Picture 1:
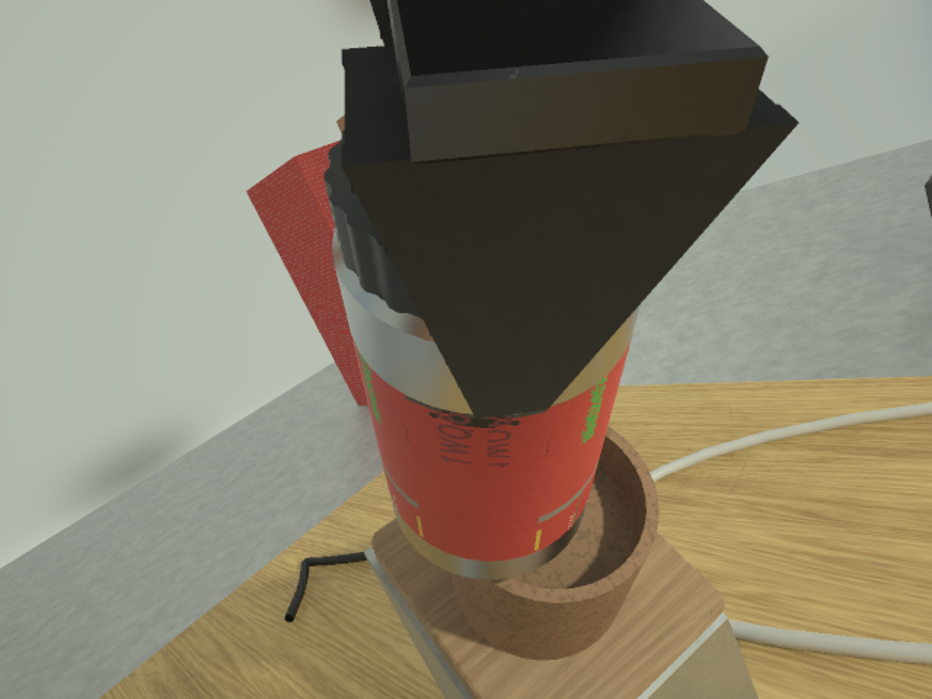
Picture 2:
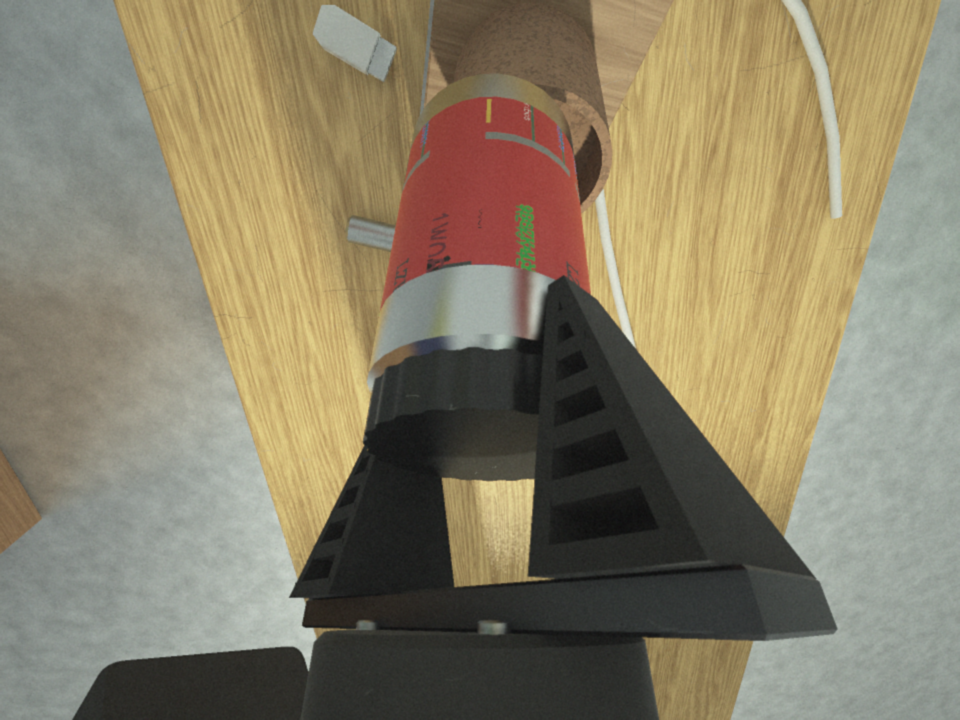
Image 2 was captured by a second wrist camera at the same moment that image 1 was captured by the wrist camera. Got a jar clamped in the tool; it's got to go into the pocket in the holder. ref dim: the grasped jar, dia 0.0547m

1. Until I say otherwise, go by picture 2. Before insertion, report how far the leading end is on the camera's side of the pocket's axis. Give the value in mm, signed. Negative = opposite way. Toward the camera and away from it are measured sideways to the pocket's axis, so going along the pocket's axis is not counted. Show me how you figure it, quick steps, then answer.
Picture 2: leading end at (491, 156), pocket at (526, 172)
Picture 1: leading end at (488, 486), pocket at (549, 494)
Let g be the gap along the axis, d the offset away from picture 2's camera, and s the offset to the right in picture 2
s ≈ -12.7 mm
In picture 2 it looks -5.9 mm out along the axis: 0.6 g + 0.8 d + 0.05 s = -5.9
In picture 1 it looks -1.5 mm out along the axis: 0.47 g - 0.35 d + 0.81 s = -1.5
Solving: g = 8.9 mm, d = -13.2 mm
So: 13.2
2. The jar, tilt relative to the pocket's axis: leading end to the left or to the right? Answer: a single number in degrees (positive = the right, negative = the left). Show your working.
Leading end at (491, 156)
50 mm back along its center line: (488, 265)
If it were straight, that would be at (487, 266)
The difference has a component of 0.8 px to the right
At about 3.47 px/mm, that's 0.8 / 3.47 = 0.2 mm
Its rear end leans asin(0.2 / 50) = 0° that way
So: 0
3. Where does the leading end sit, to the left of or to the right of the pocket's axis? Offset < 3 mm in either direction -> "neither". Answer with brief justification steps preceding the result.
Leading end at (491, 156), pocket at (526, 172)
Gap along the axis ≈ 8.9 mm
Pushed straight in, it lands at (492, 140)
Its miss has a component of 34.4 px to the left
Scale that way ≈ 2.71 px/mm
Offset = 34.4 / 2.71 = 12.7 mm
So: left
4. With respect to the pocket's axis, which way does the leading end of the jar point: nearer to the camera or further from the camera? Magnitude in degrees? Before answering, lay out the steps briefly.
If it were straight, the jar would be seen about 35° from end-on
It's seen about 35° from end-on
Its rear end leans 35 - 35 = 0°
So: 0 deg
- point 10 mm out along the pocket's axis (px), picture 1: (552, 477)
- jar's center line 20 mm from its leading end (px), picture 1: (489, 449)
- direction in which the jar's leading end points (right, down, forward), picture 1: [0.02, 0.65, 0.76]
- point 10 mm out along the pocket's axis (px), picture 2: (526, 189)
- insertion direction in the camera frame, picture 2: [0.04, -0.87, 0.49]
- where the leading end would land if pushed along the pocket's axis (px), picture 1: (488, 501)
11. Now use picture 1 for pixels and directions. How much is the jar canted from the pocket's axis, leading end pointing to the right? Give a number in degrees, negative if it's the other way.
0
